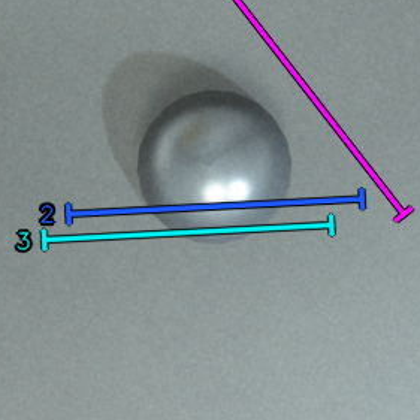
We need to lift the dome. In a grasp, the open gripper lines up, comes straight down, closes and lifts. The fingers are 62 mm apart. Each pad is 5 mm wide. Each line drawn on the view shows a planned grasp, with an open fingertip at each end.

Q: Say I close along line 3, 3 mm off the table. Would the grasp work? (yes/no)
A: no
